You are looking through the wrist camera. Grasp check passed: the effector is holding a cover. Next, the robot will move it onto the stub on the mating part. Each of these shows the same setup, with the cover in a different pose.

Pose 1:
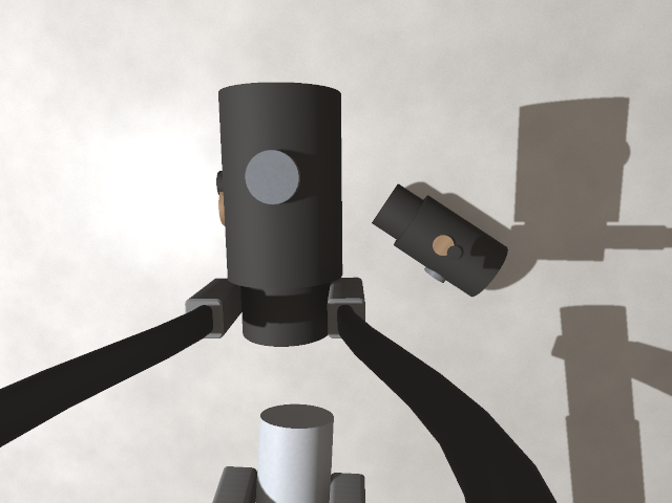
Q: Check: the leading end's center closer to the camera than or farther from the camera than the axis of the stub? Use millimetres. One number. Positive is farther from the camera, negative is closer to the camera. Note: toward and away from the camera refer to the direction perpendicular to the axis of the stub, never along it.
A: 7.3
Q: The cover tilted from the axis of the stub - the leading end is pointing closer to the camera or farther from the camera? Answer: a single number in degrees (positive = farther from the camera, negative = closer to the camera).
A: 11

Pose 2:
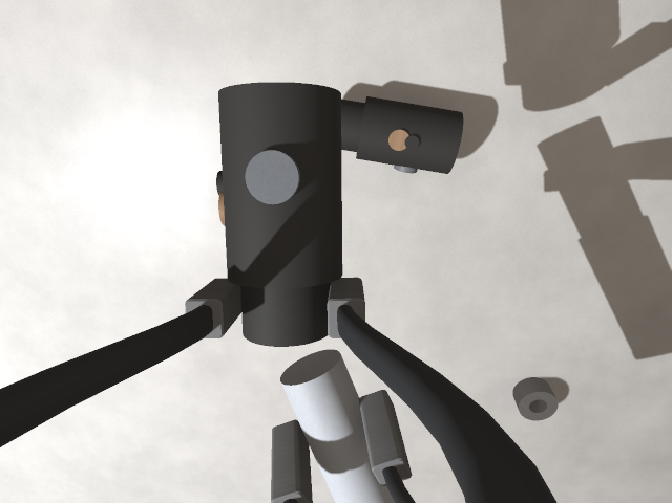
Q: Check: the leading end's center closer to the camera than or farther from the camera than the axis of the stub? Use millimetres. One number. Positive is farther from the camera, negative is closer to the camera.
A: -5.3

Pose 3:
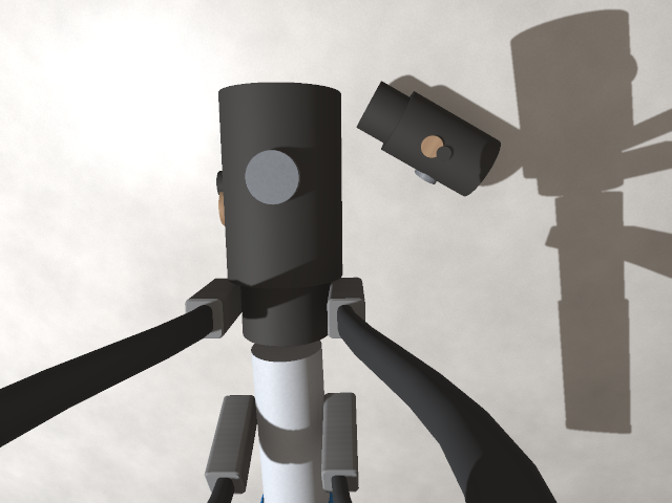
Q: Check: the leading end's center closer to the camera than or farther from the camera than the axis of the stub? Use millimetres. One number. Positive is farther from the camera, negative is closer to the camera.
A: 3.3
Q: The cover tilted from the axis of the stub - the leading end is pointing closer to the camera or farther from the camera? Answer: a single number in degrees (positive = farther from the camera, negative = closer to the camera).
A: -3

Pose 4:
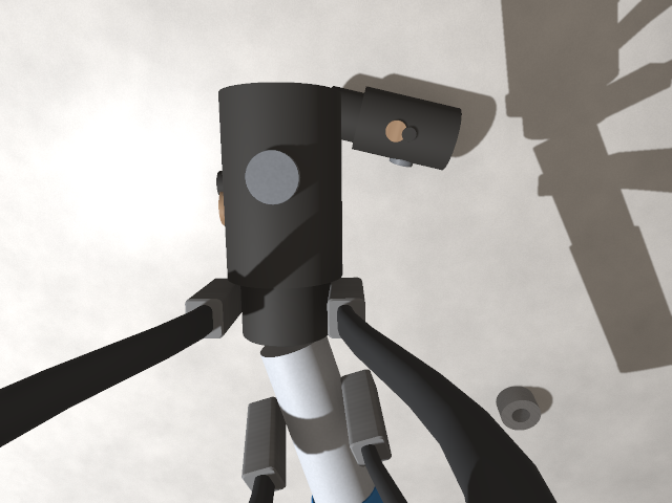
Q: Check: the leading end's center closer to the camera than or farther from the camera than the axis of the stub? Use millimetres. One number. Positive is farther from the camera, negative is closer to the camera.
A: -1.7
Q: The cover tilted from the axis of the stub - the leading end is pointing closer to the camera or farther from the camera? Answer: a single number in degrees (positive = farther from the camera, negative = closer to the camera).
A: 4

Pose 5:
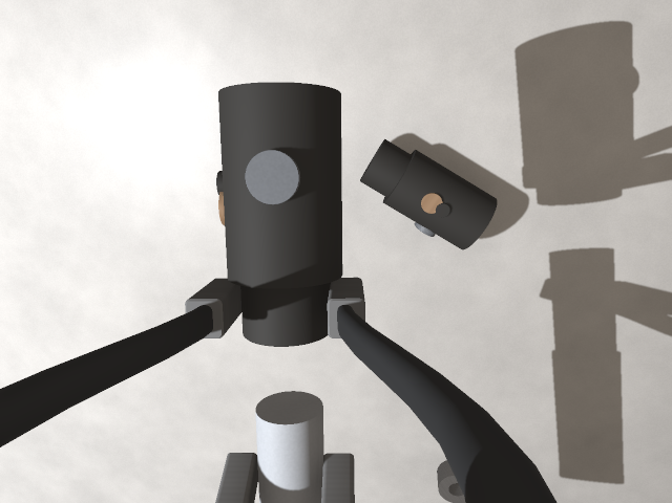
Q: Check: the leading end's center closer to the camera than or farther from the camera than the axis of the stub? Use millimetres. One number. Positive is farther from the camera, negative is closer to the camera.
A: 0.0
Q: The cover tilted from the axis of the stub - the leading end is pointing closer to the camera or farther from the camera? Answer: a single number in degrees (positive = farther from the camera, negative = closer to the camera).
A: 0

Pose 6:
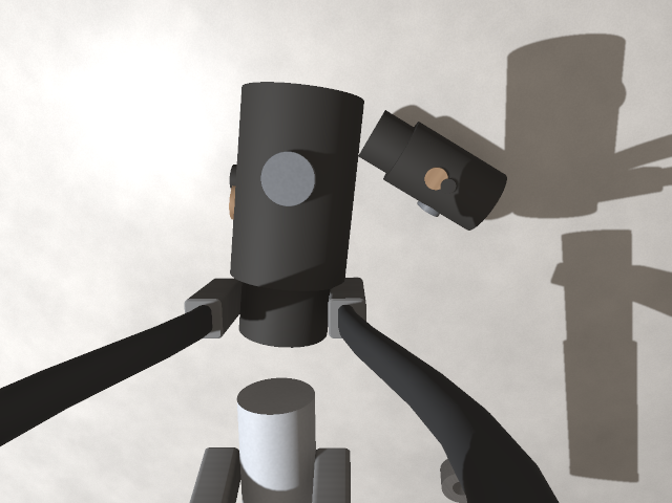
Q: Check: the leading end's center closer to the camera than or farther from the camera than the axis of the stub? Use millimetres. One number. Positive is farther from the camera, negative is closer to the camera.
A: 16.6
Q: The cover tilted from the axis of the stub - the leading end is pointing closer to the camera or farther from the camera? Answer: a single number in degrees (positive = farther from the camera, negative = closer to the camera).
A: 1

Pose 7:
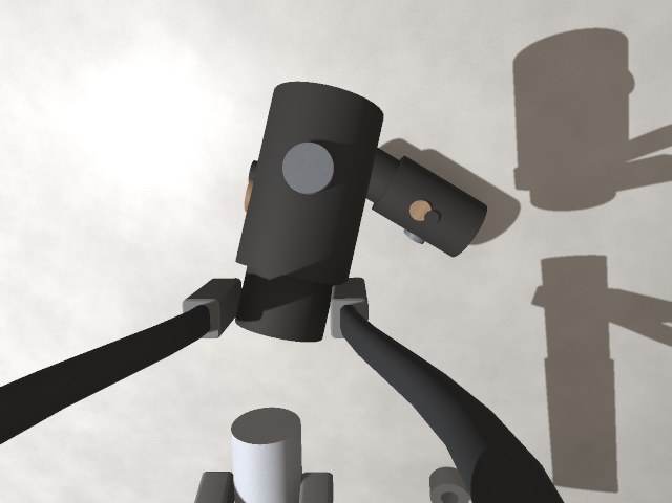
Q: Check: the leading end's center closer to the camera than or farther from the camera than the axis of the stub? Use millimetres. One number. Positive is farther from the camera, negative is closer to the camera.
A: 2.1
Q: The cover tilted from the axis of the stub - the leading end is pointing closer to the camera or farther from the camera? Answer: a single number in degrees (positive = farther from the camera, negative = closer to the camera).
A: -8
